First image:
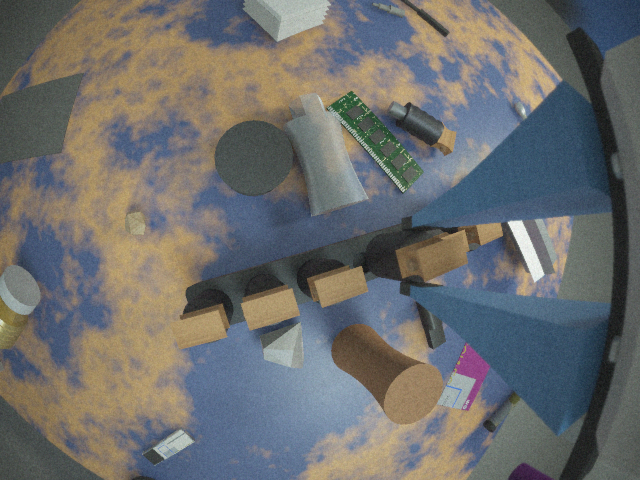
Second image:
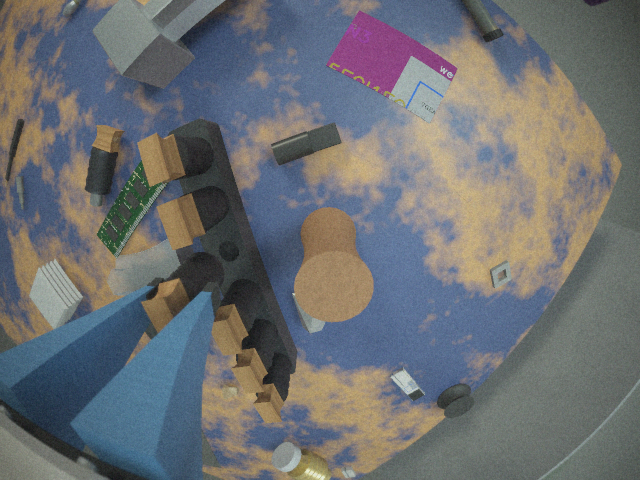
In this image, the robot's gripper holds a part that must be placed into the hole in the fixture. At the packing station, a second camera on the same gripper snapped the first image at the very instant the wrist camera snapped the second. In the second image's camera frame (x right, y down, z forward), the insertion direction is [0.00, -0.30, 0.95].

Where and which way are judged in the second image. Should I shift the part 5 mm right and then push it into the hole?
Yes. It's already straight, so go ahead.
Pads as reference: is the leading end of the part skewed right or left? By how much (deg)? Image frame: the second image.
0 degrees
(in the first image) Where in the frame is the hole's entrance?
(363, 262)
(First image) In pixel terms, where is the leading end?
(376, 255)
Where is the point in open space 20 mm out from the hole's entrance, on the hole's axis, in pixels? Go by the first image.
(376, 263)
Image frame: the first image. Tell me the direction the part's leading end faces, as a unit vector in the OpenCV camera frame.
[-0.23, 0.04, 0.97]
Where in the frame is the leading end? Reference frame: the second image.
(211, 263)
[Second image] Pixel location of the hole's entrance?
(228, 251)
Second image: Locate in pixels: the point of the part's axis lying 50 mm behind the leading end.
(178, 304)
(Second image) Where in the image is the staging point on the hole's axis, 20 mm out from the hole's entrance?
(219, 262)
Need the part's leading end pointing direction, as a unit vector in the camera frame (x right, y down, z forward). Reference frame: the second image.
[-0.02, -0.31, 0.95]
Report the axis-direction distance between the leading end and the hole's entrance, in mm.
21 mm
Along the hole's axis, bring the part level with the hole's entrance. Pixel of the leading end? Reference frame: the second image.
(221, 251)
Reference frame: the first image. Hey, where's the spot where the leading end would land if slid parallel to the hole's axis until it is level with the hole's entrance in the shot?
(363, 255)
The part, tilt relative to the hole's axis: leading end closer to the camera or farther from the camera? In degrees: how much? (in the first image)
Farther, 1 degree
